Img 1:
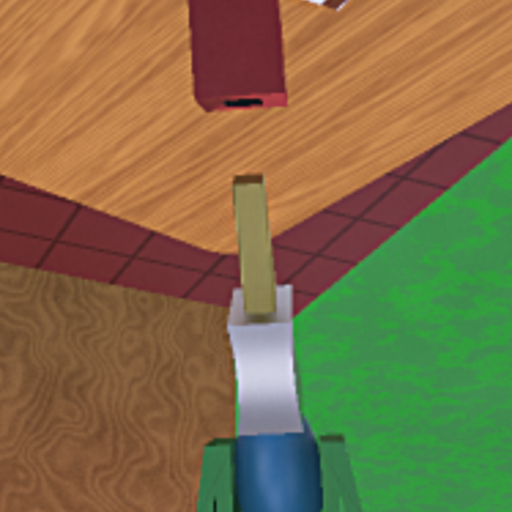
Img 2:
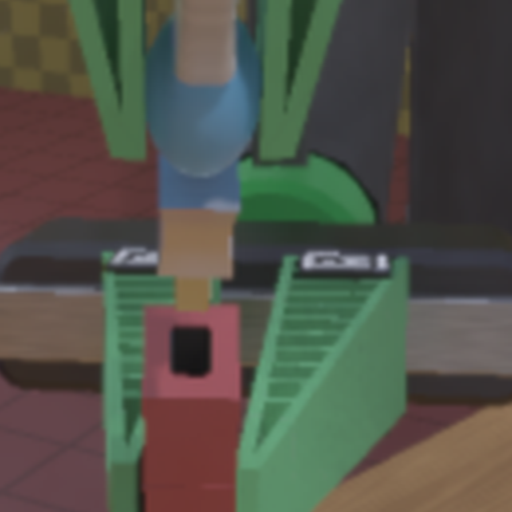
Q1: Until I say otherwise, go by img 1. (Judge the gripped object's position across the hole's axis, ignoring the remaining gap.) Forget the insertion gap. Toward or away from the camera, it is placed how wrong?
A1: Too much toward the camera

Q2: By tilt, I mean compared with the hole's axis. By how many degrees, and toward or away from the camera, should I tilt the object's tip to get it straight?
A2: 13 degrees, away from the camera.

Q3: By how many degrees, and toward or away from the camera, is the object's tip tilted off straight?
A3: 13 degrees, toward the camera.

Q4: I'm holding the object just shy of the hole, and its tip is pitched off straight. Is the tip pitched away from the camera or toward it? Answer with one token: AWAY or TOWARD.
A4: TOWARD

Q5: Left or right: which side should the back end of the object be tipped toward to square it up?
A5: Left
